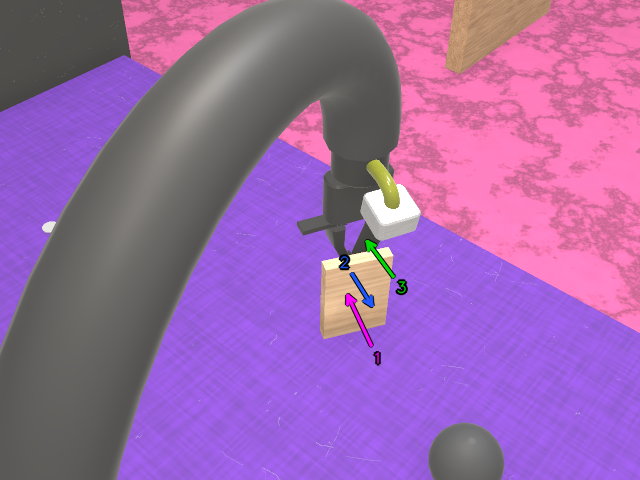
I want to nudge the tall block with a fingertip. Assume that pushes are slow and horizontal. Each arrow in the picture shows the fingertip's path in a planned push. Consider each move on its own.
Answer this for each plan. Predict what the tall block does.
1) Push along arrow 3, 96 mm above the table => It starts to tip over.
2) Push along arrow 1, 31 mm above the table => It starts to tip over.
